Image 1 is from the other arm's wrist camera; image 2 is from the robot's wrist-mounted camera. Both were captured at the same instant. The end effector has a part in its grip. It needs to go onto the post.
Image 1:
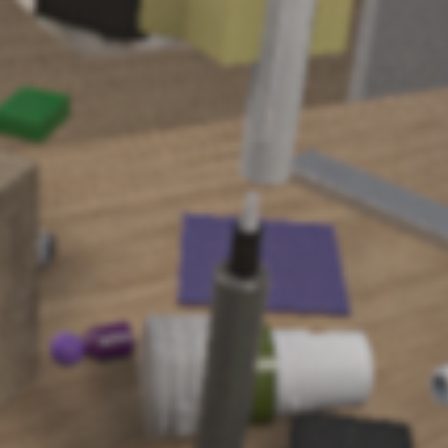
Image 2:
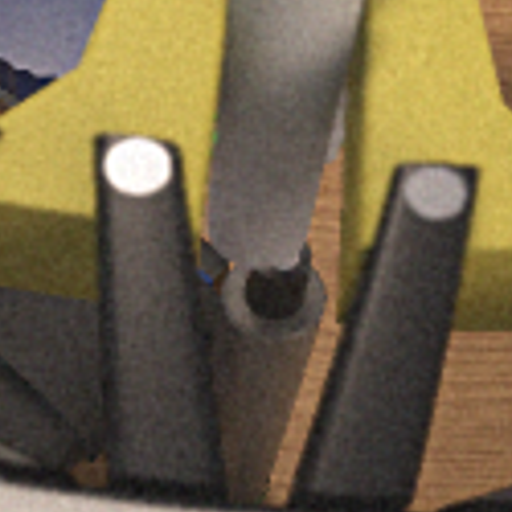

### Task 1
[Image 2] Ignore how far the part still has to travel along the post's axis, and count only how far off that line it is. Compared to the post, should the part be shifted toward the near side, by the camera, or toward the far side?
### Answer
Toward the far side, 2.4 mm.
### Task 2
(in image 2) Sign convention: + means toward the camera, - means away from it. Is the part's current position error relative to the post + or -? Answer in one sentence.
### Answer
The error is +.
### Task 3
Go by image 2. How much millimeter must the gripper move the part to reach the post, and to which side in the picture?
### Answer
3.6 mm to the right
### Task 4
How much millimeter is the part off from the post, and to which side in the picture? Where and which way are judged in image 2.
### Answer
3.6 mm to the left
